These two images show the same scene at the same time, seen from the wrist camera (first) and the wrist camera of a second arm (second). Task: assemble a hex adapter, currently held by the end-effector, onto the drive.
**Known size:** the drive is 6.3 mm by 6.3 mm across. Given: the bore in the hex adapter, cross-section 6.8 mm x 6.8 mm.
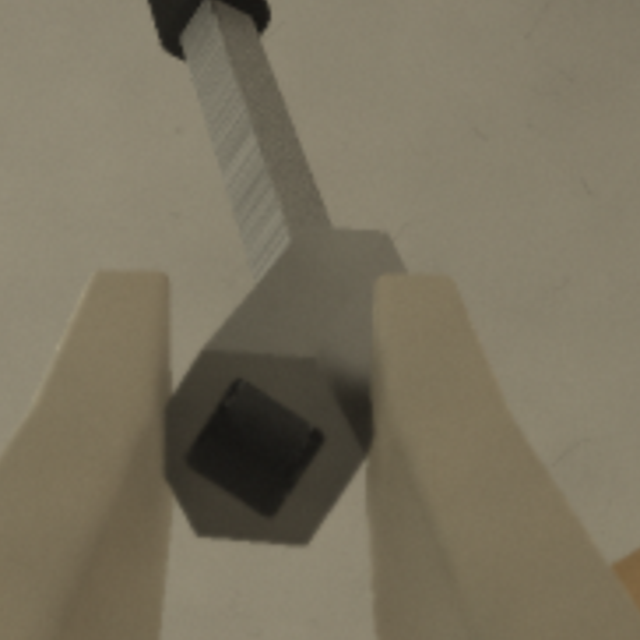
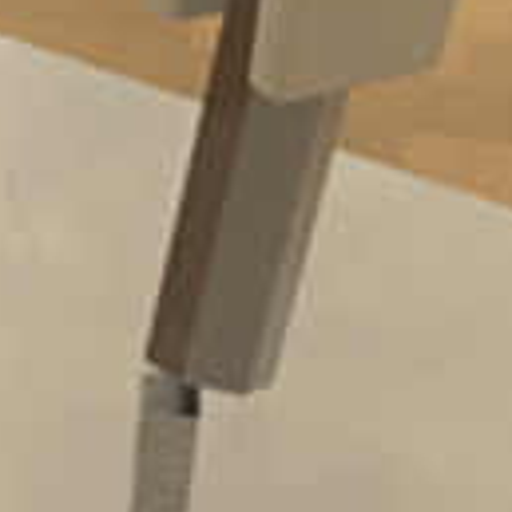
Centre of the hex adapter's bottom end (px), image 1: (344, 296)
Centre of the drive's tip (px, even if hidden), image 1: (310, 302)
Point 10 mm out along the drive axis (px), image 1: (334, 372)
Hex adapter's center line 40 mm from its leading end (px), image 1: (266, 428)
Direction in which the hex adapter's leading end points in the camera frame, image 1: [0.16, -0.18, 0.97]
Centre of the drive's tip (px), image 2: (170, 394)
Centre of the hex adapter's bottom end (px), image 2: (207, 374)
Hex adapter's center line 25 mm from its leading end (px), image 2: (267, 133)
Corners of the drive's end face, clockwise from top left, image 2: (140, 370), (200, 373), (200, 417), (139, 415)
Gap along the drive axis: 3.5 mm
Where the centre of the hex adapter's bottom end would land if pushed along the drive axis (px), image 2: (204, 397)
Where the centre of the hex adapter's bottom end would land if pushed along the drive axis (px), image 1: (335, 273)
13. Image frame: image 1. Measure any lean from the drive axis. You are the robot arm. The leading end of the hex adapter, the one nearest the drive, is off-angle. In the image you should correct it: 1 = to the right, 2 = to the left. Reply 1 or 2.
2
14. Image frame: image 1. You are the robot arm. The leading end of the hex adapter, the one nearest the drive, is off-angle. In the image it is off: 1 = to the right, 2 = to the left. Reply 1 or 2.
1
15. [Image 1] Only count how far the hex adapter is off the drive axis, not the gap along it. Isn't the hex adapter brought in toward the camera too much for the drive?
Yes
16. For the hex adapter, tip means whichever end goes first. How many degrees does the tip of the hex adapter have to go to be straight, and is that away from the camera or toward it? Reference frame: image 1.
30°, toward the camera
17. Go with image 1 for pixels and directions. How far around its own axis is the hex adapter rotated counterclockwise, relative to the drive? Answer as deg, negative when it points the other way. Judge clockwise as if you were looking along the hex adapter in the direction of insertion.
1
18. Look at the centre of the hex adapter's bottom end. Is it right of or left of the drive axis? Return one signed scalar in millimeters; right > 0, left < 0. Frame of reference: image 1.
2.9
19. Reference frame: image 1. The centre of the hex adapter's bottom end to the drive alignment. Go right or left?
Left
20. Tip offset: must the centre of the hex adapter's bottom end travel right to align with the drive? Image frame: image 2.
No
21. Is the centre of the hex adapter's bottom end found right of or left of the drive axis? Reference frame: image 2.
Right
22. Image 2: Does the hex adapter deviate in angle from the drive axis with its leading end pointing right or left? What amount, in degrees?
Left, 7 degrees
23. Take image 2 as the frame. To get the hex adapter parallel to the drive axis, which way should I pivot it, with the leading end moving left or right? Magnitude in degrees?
Right, 7 degrees
